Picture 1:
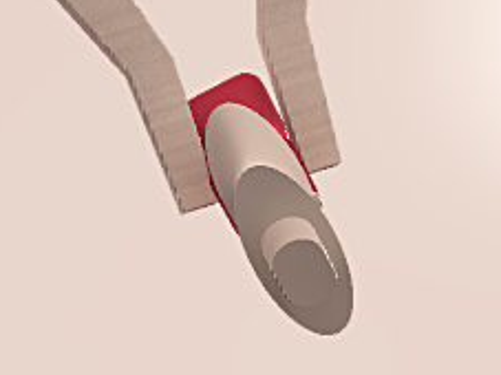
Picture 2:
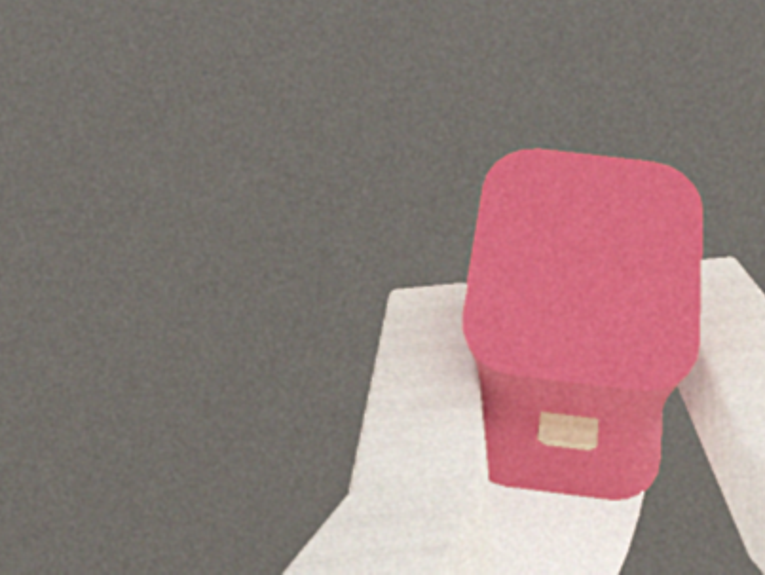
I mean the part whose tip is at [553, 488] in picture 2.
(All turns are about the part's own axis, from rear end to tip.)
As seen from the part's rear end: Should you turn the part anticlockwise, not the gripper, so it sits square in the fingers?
yes
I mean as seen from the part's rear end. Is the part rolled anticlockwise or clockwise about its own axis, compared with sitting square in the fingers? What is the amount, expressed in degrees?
clockwise, 13°
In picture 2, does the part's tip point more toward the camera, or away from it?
away
